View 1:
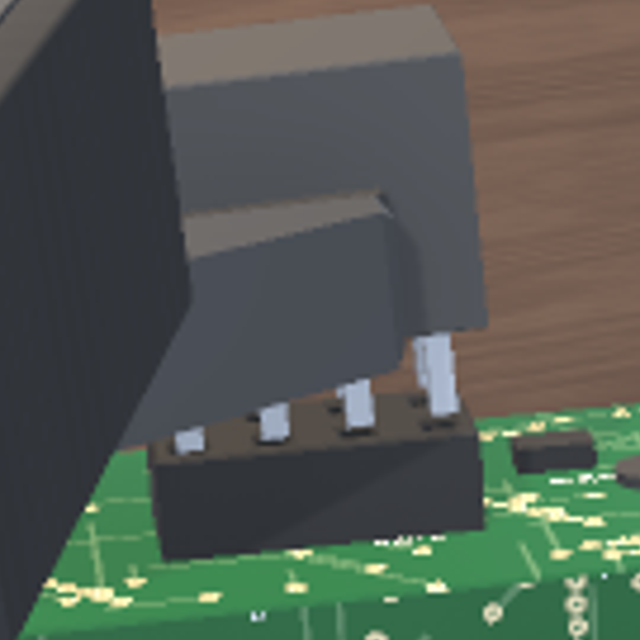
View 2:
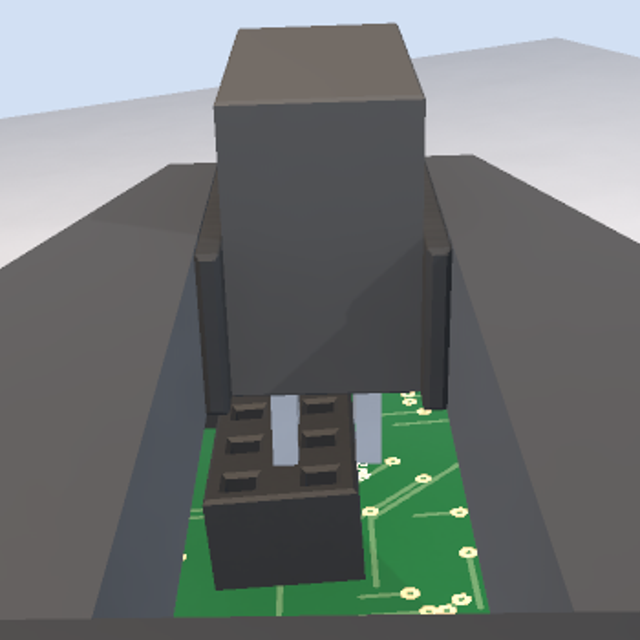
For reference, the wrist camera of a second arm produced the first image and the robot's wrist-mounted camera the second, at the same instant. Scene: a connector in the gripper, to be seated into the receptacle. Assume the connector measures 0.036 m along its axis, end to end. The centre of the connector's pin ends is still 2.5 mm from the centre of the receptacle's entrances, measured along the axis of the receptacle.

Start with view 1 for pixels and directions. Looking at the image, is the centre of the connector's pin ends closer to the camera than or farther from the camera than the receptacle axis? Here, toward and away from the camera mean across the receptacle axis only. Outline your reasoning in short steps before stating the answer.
View 1: leading end at [312, 412], receptacle at [310, 422]
View 2: leading end at [325, 399], receptacle at [283, 424]
Let g be the gap along the axis, d the offset away from view 1's camera, and s the offset to the right in view 1
s ≈ 0.3 mm
In view 1 it looks 1.0 mm out along the axis: 0.95 g + 0.3 d = 1.0
In view 2 it looks 4.8 mm across the axis (right is positive): -0.99 d + 0.17 s = 4.8
Solving: g = 2.6 mm, d = -4.8 mm
Answer: closer
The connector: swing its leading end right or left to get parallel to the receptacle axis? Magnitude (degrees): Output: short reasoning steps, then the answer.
Leading end at [312, 412]
30 mm back along its center line: [275, 111]
If it were straight, that would be at [290, 104]
The difference has a component of 15.2 px left
At about 10.97 px/mm, that's 15.2 / 10.97 = 1.4 mm
Its top leans asin(1.4 / 30) = 3° that way, so its leading end points right
Answer: 3° left
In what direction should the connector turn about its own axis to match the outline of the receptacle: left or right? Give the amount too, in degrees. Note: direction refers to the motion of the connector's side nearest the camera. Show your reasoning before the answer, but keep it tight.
Across its leading end, its midline runs from [173, 432] to [449, 392]
Matched to the receptacle, that would run from [173, 432] to [449, 392]
So it's rolled about 0°
Answer: 0°
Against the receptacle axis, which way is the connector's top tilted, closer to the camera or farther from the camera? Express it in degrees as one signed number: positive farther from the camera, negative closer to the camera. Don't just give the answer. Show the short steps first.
If it were straight, the connector would be seen about 72° from end-on
It's seen about 68° from end-on
Its top leans 72 - 68 = 4° closer to the camera, so its leading end points farther from the camera
Answer: -4
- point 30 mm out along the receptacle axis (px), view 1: [288, 119]
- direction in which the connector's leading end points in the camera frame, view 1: [0.05, 0.91, 0.42]
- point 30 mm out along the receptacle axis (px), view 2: [250, 150]
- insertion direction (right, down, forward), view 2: [0.11, 0.91, 0.40]
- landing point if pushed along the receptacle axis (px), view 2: [328, 421]
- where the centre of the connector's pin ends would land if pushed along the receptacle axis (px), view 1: [314, 437]
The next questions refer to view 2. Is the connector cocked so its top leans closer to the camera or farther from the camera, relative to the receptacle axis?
closer
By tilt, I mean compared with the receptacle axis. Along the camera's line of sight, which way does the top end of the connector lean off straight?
Toward the camera
